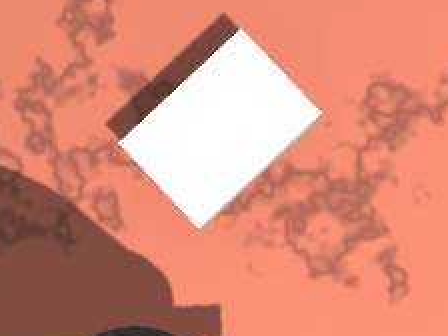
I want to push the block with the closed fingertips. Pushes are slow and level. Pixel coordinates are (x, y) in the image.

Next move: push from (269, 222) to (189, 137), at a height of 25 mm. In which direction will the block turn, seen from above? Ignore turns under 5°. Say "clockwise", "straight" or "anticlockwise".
clockwise
